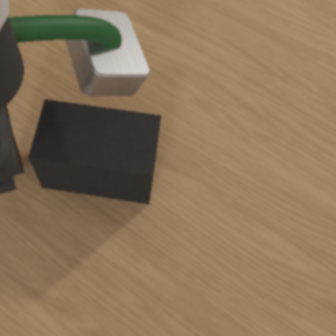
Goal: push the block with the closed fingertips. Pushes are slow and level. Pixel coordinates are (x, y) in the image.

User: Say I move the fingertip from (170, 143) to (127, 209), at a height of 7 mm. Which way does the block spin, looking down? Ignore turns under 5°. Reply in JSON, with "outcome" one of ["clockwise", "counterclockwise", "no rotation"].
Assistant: {"outcome": "clockwise"}
